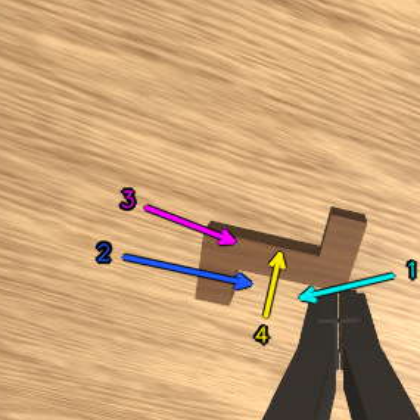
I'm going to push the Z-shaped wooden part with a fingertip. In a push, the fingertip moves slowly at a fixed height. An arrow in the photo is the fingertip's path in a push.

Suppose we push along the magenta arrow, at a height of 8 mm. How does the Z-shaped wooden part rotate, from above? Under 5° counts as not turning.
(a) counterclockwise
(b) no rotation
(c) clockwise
b
